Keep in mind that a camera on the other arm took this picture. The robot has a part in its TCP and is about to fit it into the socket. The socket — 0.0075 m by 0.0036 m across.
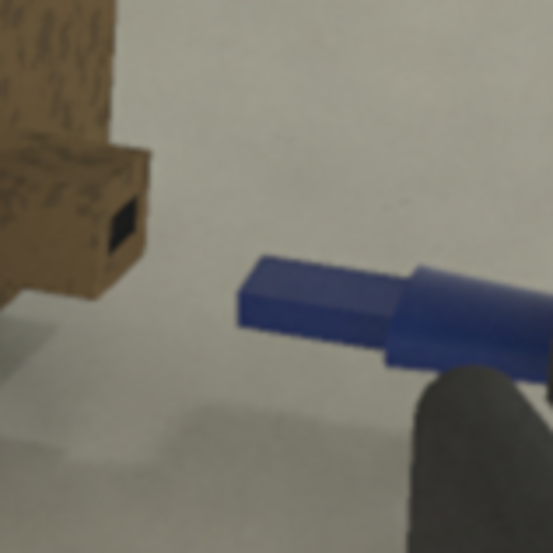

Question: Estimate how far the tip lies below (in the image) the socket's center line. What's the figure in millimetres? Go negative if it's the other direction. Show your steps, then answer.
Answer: Tip at (248, 290), socket at (123, 223)
Gap along the axis ≈ 12.9 mm
Pushed straight in, it lands at (95, 265)
Its miss has a component of 45.1 px toward the bottom of the picture
Scale that way ≈ 12.16 px/mm
Offset = 45.1 / 12.16 = 3.7 mm
So: 3.7
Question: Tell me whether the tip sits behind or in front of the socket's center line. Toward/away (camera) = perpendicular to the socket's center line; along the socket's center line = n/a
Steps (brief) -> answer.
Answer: Tip at (248, 290), socket at (123, 223)
Gap along the axis ≈ 12.9 mm
Pushed straight in, it lands at (95, 265)
Its miss has a component of 21.6 px toward the viewer
Scale that way ≈ 3.48 px/mm
Offset = 21.6 / 3.48 = 6.2 mm
So: in front
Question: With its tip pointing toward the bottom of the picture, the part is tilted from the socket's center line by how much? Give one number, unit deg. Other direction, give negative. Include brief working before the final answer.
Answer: Tip at (248, 290)
20 mm back along its center line: (497, 330)
If it were straight, that would be at (497, 330)
The difference has a component of 0.0 px toward the bottom of the picture
At about 12.96 px/mm, that's 0.0 / 12.96 = 0.0 mm
Its tail end leans asin(0.0 / 20) = 0° that way
So: 0
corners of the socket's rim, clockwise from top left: (110, 216), (138, 191), (136, 231), (108, 257)
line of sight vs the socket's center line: 74°
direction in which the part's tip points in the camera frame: [-0.95, -0.14, 0.29]
